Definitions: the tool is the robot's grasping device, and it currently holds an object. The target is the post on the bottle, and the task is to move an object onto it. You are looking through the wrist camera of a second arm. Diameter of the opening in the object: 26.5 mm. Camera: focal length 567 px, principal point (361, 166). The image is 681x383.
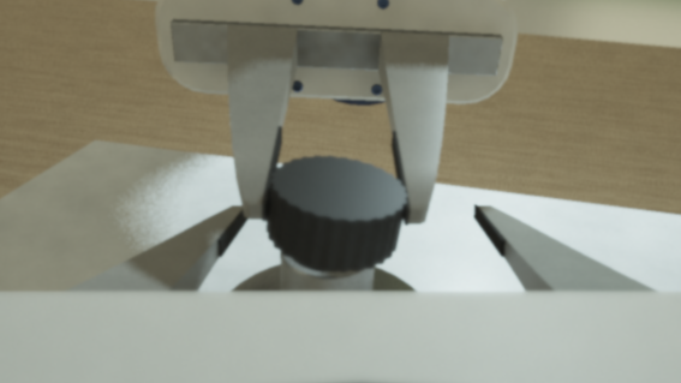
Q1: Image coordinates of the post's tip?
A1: (328, 248)
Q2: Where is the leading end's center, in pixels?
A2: (332, 232)
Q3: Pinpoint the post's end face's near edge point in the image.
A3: (326, 276)
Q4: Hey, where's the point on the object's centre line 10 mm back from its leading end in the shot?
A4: (338, 195)
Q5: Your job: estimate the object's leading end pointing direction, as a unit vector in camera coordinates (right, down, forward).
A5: [-0.16, 0.90, 0.42]
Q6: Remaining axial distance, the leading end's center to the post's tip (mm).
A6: 13.2 mm
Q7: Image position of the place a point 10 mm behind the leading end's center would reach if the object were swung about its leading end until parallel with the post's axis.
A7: (333, 195)
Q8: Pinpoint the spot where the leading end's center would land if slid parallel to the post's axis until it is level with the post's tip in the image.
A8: (330, 277)
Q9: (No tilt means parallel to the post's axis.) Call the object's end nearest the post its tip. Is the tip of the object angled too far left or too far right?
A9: Too far left
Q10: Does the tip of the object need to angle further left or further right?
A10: Further right
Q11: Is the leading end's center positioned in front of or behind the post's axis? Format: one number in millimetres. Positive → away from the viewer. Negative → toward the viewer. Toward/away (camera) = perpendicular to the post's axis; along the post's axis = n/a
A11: -12.7
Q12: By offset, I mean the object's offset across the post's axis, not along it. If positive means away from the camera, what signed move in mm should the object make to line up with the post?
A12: +12.7 mm
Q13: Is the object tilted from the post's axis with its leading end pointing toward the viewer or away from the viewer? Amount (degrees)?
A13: 0°
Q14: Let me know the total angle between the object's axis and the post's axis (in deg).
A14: 6
